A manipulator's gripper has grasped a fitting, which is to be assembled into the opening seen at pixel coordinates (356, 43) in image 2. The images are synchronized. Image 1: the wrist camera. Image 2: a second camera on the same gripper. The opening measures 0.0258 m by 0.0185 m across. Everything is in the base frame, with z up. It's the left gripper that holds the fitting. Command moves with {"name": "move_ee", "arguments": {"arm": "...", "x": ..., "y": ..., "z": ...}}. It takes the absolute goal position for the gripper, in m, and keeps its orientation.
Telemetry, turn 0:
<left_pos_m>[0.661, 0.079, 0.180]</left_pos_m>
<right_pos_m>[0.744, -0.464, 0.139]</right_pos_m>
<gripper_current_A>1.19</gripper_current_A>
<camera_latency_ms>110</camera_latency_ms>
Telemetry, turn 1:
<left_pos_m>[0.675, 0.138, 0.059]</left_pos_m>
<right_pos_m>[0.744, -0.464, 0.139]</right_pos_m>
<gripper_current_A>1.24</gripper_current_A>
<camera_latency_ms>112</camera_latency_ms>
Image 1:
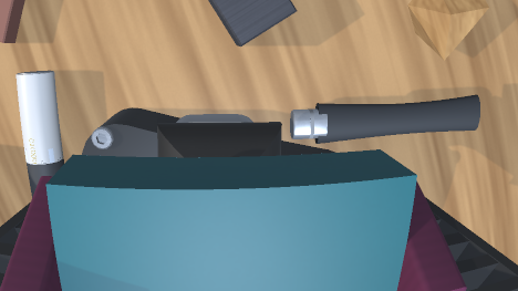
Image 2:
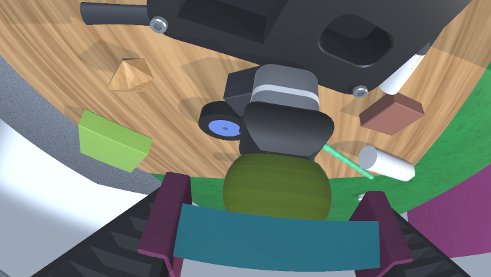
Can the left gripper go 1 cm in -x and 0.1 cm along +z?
{"name": "move_ee", "arguments": {"arm": "left", "x": 0.665, "y": 0.138, "z": 0.060}}
